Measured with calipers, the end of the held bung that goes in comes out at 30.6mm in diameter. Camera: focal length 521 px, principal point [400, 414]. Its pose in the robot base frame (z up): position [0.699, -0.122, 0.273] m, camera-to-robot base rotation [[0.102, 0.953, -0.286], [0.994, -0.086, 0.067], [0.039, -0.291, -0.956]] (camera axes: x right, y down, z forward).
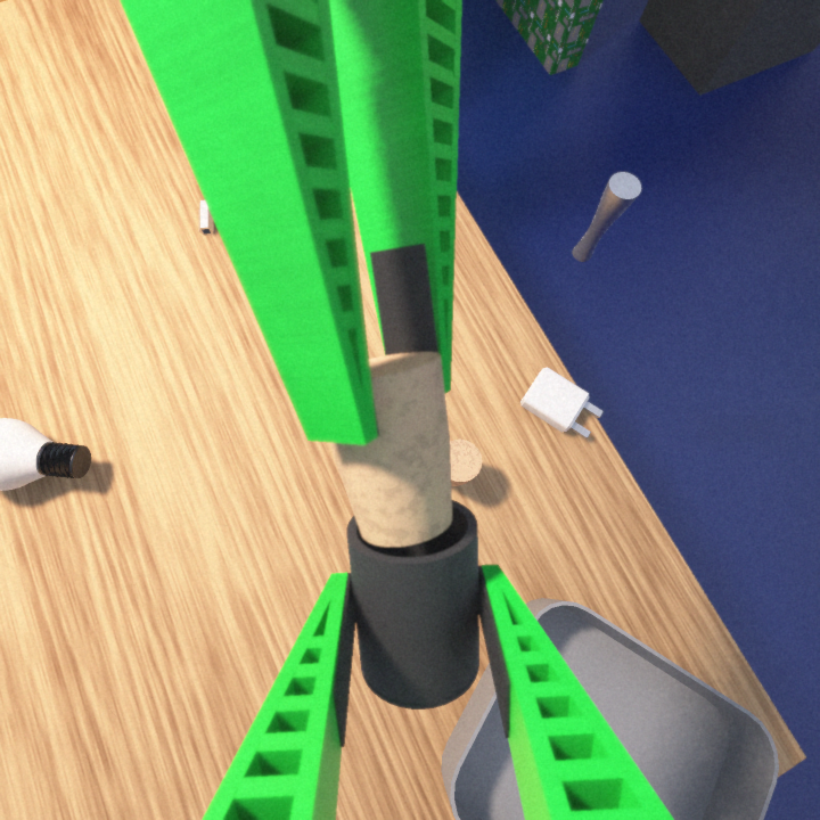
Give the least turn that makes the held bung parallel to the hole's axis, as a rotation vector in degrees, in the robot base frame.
[-4, 5, -5]
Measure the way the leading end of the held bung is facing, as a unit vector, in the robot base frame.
[0.86, 0.11, -0.50]
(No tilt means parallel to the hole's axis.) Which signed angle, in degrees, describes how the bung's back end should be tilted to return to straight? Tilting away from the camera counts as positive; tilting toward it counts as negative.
-5°
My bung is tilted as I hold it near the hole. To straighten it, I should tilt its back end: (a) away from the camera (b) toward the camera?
b
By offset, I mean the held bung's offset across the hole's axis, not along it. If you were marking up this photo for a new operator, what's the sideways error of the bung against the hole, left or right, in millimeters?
Left, 1.5 mm
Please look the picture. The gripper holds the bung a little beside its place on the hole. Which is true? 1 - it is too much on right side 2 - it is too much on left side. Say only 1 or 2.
2
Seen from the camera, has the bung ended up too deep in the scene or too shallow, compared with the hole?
Too shallow
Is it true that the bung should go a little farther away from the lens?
Yes
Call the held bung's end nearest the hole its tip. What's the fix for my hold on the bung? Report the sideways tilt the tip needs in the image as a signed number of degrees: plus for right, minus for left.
-6°
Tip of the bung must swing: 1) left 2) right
1
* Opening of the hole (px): [411, 524]
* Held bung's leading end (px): [406, 522]
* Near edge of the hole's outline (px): [414, 557]
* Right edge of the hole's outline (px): [467, 521]
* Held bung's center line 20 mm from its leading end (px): [393, 454]
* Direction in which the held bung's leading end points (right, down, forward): [0.17, 0.95, 0.24]
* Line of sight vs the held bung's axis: 64°
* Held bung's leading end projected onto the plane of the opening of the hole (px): [406, 529]
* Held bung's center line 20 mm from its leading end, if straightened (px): [402, 455]
